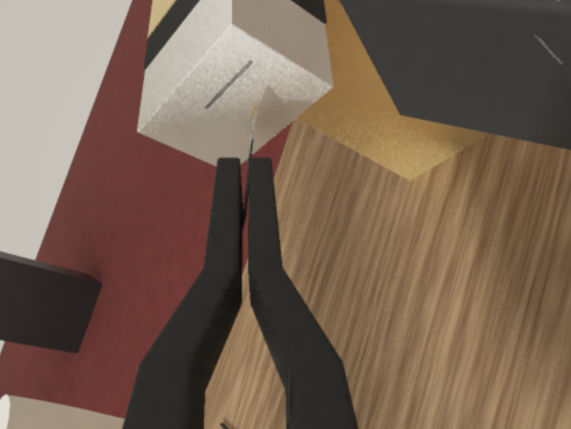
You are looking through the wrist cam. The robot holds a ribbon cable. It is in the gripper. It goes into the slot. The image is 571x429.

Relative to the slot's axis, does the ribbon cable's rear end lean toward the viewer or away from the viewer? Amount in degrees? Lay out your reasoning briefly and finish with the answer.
If it were straight, the ribbon cable would be seen about 47° from end-on
It's seen about 67° from end-on
Its rear end leans 67 - 47 = 20° away from the viewer, so its leading end points toward the viewer
Answer: Away, 20°
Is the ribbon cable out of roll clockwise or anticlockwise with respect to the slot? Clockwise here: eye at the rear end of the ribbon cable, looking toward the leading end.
Anticlockwise
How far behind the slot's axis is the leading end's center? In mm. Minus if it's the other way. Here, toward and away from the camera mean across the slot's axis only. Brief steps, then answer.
Leading end at (253, 117), slot at (228, 86)
Gap along the axis ≈ 3.7 mm
Pushed straight in, it lands at (253, 107)
Its miss has a component of 20.8 px away from the viewer
Scale that way ≈ 2.67 px/mm
Offset = 20.8 / 2.67 = 7.8 mm
Answer: 7.8
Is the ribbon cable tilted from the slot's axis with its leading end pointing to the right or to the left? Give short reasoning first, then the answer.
Leading end at (253, 117)
20 mm back along its center line: (247, 187)
If it were straight, that would be at (254, 176)
The difference has a component of 7.2 px to the left
At about 3.87 px/mm, that's 7.2 / 3.87 = 1.9 mm
Its rear end leans asin(1.9 / 20) = 5° that way, so its leading end points to the right
Answer: Right
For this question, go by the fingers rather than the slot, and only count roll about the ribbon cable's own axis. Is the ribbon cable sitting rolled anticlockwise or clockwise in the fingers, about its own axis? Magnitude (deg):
Clockwise, 5°
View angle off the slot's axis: 44°
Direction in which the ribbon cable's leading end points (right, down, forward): [0.08, -0.97, 0.22]
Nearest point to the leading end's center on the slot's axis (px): (228, 96)
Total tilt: 21°
